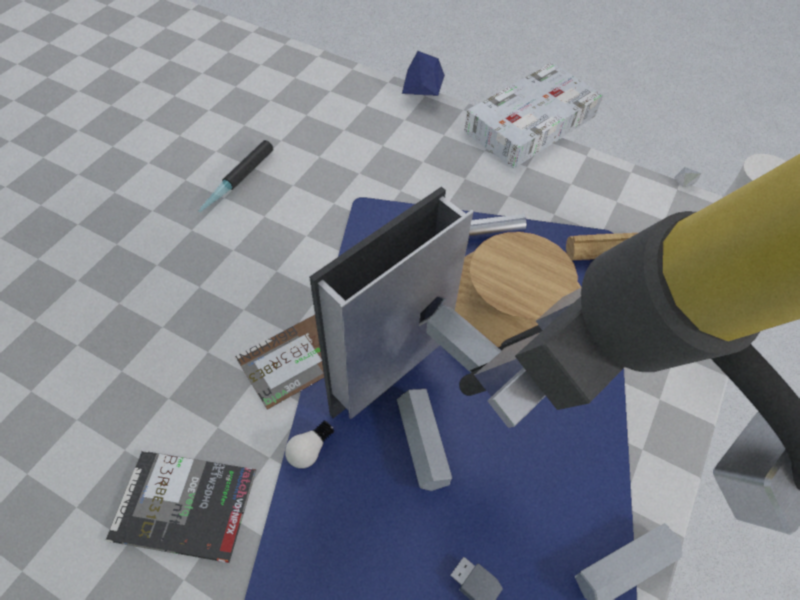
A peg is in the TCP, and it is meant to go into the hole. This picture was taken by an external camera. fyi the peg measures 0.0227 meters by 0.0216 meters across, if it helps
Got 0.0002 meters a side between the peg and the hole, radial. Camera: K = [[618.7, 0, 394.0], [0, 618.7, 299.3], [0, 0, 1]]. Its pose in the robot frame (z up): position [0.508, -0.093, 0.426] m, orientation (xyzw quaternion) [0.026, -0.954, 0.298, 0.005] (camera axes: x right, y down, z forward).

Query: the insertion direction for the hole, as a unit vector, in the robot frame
[0.72, -0.70, 0.00]

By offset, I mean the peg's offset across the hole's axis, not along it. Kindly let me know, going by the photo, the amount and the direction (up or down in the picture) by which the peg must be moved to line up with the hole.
Up, 1.1 mm

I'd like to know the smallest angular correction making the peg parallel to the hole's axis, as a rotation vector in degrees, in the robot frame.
[0, 0, 0]

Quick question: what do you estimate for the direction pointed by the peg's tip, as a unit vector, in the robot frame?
[0.72, -0.70, 0.00]
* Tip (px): (437, 317)
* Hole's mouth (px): (431, 310)
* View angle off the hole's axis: 70°
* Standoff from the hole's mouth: 6.3 mm
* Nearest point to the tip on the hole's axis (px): (438, 316)
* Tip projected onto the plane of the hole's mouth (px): (430, 311)
